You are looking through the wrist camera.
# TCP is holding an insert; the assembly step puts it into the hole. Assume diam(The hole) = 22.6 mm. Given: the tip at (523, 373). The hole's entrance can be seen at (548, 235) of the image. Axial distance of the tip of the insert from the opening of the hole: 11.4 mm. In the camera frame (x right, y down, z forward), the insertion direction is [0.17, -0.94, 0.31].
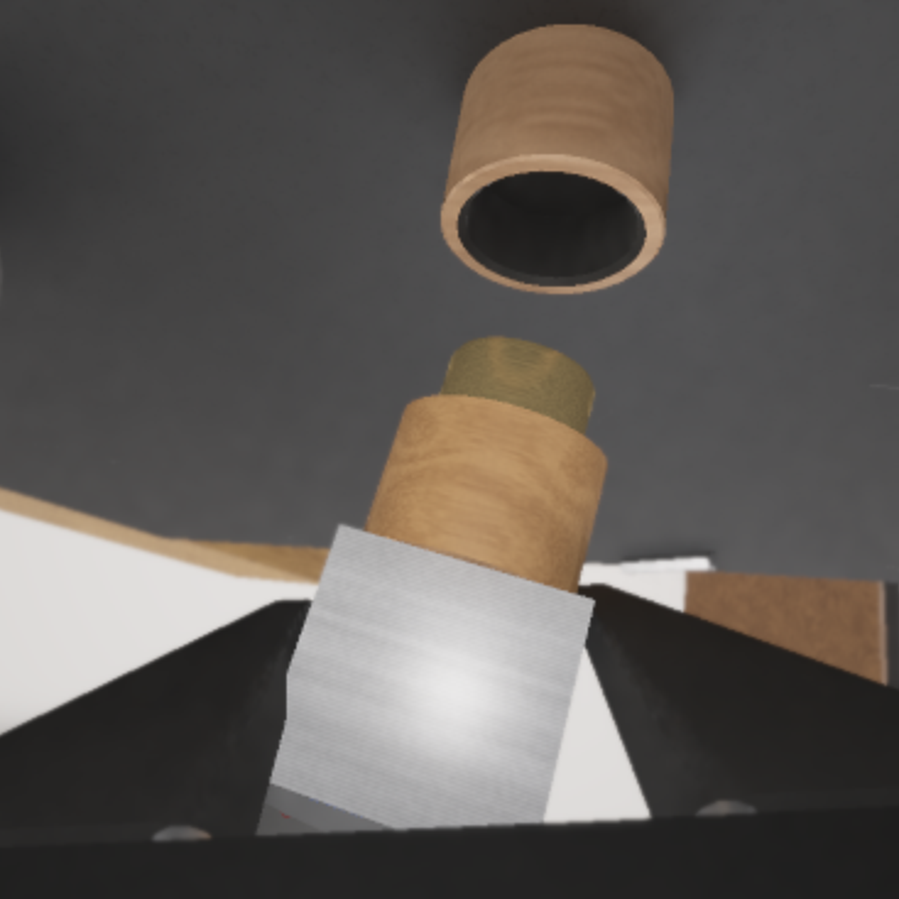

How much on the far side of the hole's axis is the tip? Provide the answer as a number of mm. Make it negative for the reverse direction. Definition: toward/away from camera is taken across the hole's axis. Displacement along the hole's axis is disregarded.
+18.8
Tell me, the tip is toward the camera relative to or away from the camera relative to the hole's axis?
away
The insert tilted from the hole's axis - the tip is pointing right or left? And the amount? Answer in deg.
right, 8 degrees
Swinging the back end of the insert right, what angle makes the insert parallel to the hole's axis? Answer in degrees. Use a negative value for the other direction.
+8
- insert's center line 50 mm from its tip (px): (425, 708)
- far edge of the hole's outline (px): (542, 282)
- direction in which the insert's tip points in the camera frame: [0.30, -0.91, 0.30]
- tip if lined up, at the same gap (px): (538, 311)
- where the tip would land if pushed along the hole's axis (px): (532, 308)
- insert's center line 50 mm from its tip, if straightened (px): (475, 721)
